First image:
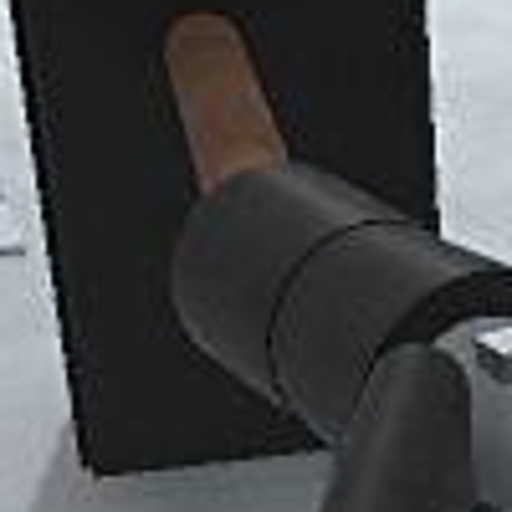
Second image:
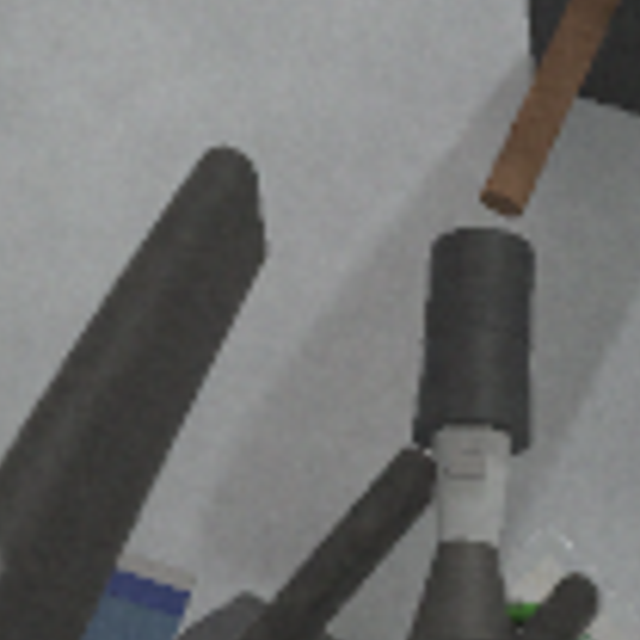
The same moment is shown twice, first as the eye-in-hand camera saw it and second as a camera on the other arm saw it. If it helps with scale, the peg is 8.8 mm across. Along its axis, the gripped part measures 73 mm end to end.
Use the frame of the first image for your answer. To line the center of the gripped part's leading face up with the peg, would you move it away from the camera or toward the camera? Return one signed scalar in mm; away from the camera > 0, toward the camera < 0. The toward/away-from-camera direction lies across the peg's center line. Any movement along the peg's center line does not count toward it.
-1.6
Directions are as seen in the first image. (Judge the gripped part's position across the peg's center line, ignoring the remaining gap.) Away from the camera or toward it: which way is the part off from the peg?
away
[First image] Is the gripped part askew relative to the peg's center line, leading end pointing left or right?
Left
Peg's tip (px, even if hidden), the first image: (259, 215)
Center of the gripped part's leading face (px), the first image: (272, 266)
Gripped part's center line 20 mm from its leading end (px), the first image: (378, 335)
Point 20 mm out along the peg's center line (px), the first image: (286, 293)
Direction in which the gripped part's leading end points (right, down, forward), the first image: [-0.59, -0.39, 0.70]
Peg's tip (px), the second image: (501, 205)
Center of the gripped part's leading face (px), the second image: (482, 250)
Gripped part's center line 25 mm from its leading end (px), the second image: (475, 378)
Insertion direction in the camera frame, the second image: [0.33, -0.86, 0.39]
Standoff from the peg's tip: 9.1 mm
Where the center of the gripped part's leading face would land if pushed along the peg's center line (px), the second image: (501, 208)
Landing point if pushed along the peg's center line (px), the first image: (260, 232)
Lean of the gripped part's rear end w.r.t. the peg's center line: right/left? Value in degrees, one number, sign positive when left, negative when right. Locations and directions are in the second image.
-18
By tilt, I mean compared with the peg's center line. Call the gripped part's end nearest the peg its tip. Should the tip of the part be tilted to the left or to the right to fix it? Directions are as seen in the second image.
The tip should be tilted to the right.
